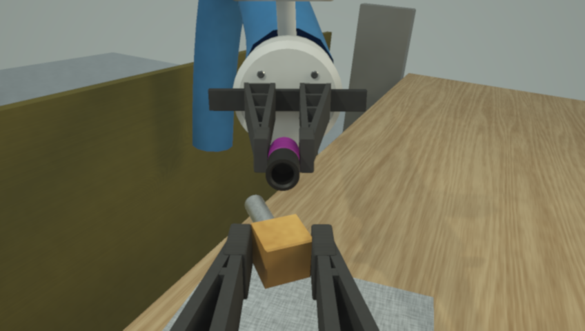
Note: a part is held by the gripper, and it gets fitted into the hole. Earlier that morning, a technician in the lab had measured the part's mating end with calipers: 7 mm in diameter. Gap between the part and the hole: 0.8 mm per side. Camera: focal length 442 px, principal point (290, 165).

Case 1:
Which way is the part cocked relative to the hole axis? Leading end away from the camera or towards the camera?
towards

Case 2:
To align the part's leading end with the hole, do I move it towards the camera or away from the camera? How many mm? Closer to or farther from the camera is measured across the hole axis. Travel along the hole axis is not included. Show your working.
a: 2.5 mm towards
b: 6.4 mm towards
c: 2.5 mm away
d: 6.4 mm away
Leading end at (253, 202), hole at (282, 175)
Gap along the axis ≈ 13.1 mm
Pushed straight in, it lands at (256, 187)
Its miss has a component of 15.8 px away from the camera
Scale that way ≈ 2.45 px/mm
Offset = 15.8 / 2.45 = 6.4 mm
Final answer: b

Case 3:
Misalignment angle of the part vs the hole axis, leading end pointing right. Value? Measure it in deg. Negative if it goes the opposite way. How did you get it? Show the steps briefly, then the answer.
Leading end at (253, 202)
30 mm back along its center line: (284, 256)
If it were straight, that would be at (244, 248)
The difference has a component of 40.5 px right
At about 3.44 px/mm, that's 40.5 / 3.44 = 11.8 mm
Its rear end leans asin(11.8 / 30) = 23° that way, so its leading end points left
Final answer: -23

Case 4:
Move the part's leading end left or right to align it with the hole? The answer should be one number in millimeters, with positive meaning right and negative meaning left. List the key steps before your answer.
Leading end at (253, 202), hole at (282, 175)
Gap along the axis ≈ 13.1 mm
Pushed straight in, it lands at (256, 187)
Its miss has a component of 24.0 px left
Scale that way ≈ 2.66 px/mm
Offset = 24.0 / 2.66 = 9.0 mm
Final answer: +9.0
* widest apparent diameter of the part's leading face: 20 px
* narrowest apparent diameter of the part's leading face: 16 px
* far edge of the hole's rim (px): (281, 185)
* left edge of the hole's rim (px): (271, 173)
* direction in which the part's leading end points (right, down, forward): [-0.37, -0.46, 0.81]
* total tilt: 24°
